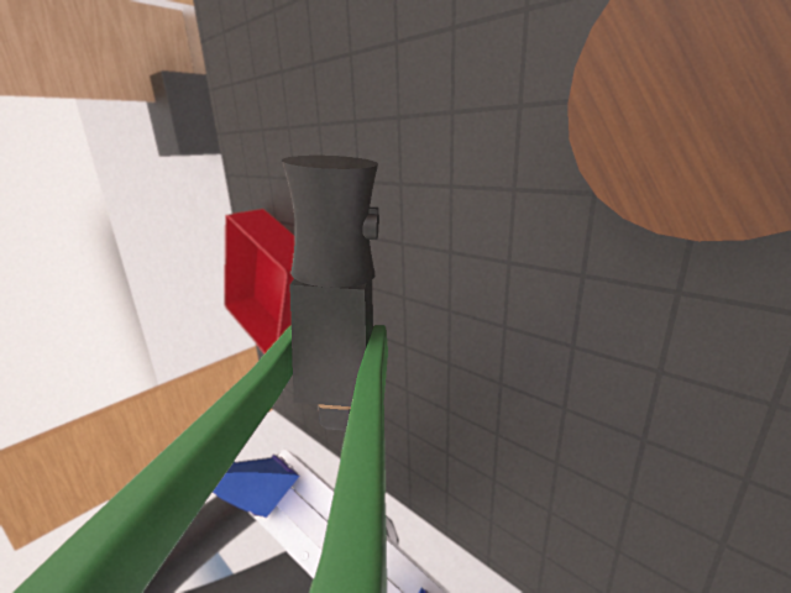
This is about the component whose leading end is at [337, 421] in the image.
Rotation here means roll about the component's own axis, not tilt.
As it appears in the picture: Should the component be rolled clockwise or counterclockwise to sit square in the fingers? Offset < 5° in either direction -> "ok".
ok

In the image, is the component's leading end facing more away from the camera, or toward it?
Away

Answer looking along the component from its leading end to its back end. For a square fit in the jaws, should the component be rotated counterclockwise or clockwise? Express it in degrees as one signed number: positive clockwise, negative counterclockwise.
-2
